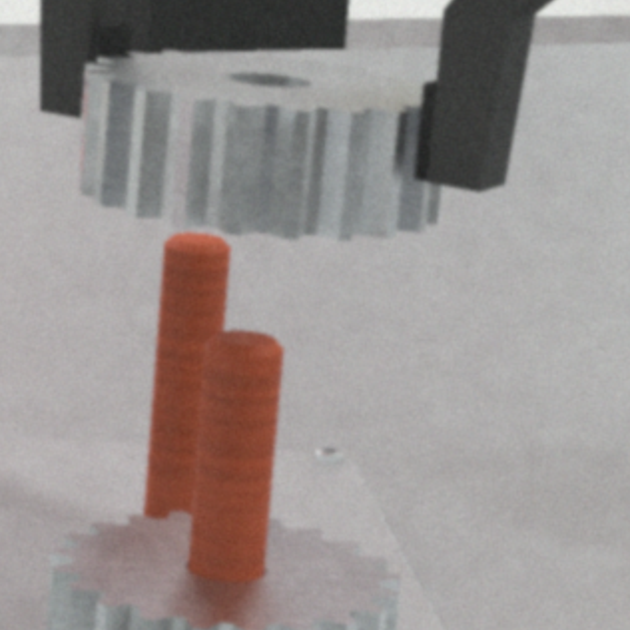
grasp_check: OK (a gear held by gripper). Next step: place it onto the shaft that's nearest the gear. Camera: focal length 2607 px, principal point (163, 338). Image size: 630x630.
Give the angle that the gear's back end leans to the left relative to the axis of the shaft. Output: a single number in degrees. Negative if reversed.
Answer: 0

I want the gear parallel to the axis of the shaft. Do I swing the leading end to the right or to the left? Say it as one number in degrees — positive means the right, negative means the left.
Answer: 0

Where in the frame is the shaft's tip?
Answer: (245, 338)

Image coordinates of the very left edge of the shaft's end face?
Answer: (215, 335)

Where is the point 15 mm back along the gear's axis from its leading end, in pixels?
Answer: (266, 107)

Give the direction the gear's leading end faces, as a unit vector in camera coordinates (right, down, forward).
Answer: [-0.08, 0.97, 0.24]

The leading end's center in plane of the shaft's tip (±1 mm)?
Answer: No

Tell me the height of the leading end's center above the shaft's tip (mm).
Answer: 22.6 mm

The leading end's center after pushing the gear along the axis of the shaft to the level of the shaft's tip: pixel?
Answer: (246, 337)

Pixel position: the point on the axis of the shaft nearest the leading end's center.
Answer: (257, 200)

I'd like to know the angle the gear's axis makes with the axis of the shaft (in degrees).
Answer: 1°
